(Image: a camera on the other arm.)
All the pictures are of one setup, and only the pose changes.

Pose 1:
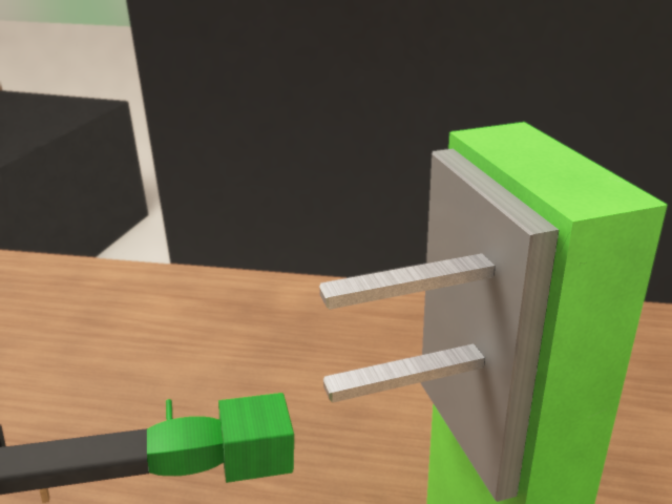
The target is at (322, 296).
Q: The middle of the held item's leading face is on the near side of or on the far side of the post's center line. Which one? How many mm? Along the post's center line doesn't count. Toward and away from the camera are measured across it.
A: Far side, 21.2 mm

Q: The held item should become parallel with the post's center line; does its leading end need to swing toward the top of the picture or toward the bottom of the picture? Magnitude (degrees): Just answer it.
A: Up, 6 deg

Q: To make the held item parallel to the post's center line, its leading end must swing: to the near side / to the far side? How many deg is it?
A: 0 deg

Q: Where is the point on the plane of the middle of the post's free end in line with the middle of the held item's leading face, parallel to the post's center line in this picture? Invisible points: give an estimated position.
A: (326, 422)

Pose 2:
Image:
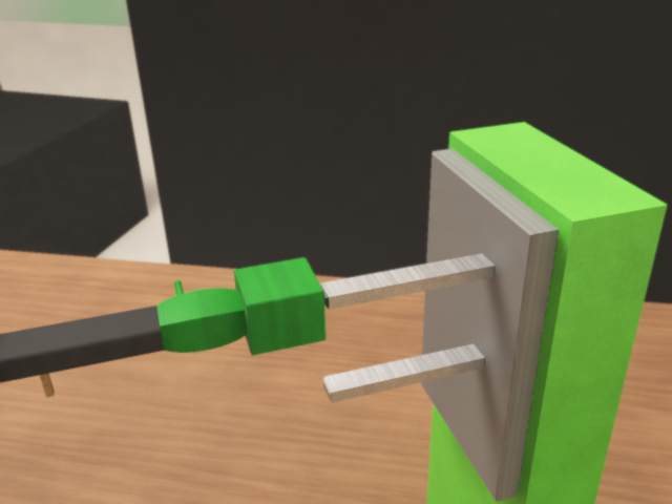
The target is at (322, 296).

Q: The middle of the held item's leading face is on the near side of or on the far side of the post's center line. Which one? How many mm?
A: 0.0 mm

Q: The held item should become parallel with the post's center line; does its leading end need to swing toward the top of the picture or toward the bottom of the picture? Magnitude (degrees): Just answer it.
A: 0 deg

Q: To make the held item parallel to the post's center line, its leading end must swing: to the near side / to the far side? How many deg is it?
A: 0 deg

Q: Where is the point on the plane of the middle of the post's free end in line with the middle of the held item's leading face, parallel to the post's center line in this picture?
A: (322, 296)

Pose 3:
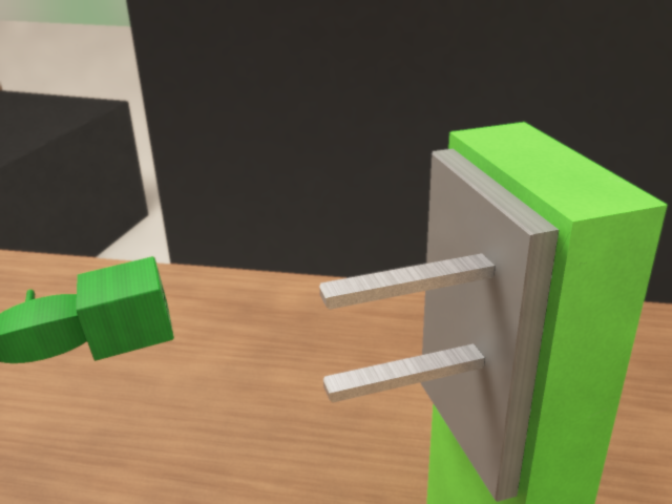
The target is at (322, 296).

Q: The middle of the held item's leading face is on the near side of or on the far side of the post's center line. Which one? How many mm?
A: Far side, 2.2 mm

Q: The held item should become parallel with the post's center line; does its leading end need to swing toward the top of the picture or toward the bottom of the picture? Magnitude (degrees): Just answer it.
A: Down, 4 deg

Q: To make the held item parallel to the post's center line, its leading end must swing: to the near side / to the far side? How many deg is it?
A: Far side, 2 deg

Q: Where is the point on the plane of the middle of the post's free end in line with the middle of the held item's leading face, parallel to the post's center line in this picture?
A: (315, 269)

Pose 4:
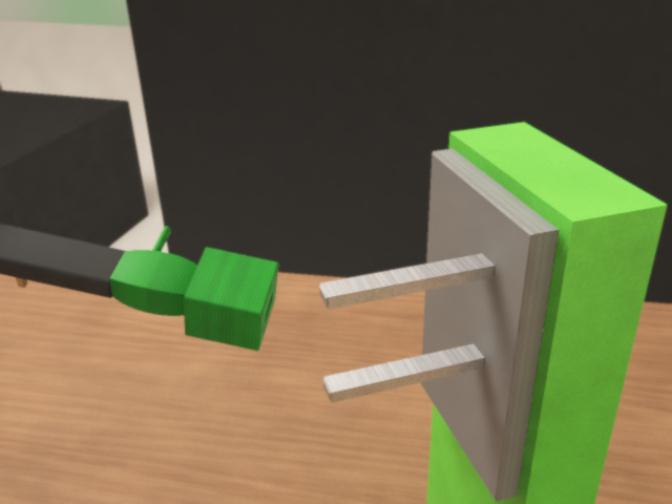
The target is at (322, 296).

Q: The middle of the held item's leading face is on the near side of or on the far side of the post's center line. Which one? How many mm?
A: 0.0 mm

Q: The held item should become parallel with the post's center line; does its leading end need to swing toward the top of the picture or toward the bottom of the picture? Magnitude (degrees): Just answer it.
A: Up, 23 deg

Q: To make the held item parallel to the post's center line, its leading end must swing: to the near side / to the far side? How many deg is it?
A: Far side, 15 deg

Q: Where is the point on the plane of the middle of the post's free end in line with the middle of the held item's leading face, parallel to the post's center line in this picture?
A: (322, 296)

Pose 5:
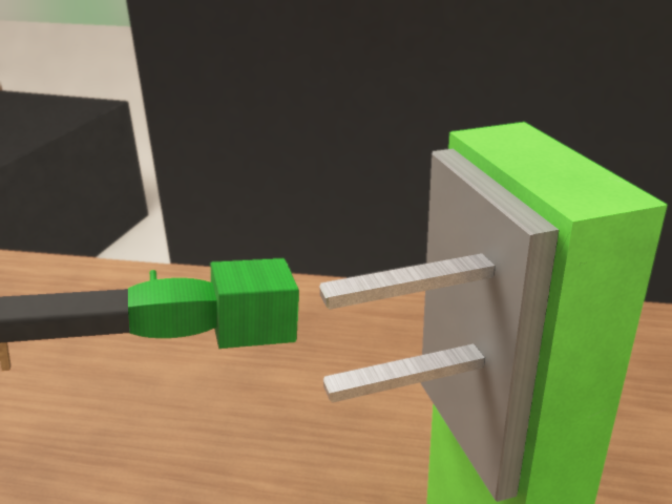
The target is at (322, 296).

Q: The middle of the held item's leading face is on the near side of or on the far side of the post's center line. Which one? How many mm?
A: Near side, 1.0 mm

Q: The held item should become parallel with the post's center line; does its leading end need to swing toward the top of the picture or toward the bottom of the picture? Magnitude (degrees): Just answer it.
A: Up, 7 deg

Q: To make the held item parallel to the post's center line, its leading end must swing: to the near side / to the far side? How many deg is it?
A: Near side, 2 deg

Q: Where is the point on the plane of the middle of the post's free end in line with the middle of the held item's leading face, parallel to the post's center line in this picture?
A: (323, 293)

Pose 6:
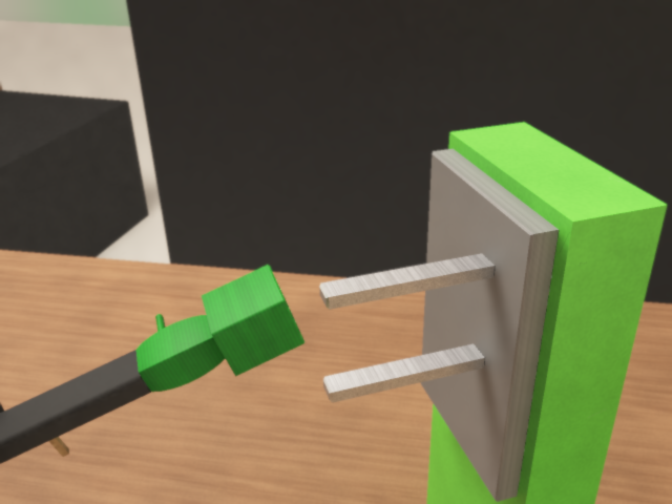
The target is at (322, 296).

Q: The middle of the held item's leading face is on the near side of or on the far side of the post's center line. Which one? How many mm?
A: Near side, 0.1 mm

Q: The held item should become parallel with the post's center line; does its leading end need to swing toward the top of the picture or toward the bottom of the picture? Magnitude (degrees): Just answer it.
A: Down, 15 deg

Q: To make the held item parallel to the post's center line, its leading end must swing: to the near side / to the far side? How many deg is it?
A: Far side, 10 deg

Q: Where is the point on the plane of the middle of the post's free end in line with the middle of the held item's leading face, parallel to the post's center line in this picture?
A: (322, 296)
